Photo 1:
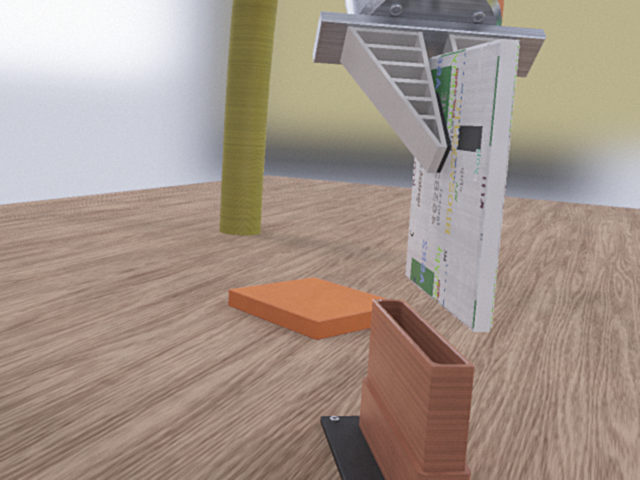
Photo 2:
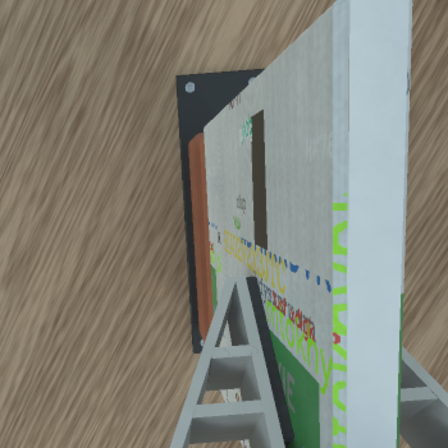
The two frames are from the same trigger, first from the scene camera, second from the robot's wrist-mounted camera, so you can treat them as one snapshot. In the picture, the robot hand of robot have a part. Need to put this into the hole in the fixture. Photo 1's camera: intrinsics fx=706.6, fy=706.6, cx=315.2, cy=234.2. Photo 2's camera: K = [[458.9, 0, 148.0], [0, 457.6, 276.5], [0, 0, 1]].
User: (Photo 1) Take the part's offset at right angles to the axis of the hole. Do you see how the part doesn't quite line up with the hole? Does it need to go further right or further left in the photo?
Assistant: It needs to go further left.

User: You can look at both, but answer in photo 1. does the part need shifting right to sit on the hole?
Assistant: no
